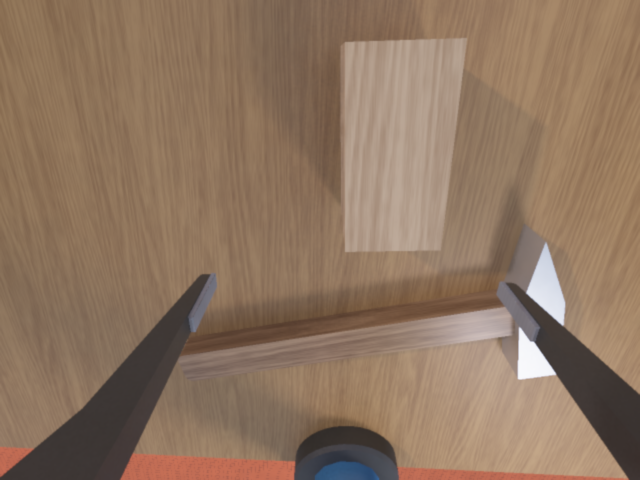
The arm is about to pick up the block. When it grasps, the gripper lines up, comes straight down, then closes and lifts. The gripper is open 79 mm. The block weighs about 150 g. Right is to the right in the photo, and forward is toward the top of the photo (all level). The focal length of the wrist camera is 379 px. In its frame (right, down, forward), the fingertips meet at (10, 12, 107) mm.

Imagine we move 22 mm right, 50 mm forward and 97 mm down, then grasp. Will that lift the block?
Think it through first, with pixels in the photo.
Open fingertips: (309, 73) and (483, 78)
Their height above the table: 34 mm
Way in: clear.
The fingers overlap it by 26 mm from their tips.
Width at the pads: 45 mm
Once gripped, the pads press on it head-on.
Weight: about 150 g
Center of mass: (388, 143), 31 mm horizontally from the middle of where it's gripped
The pads can hold that.
Answer: Yes.
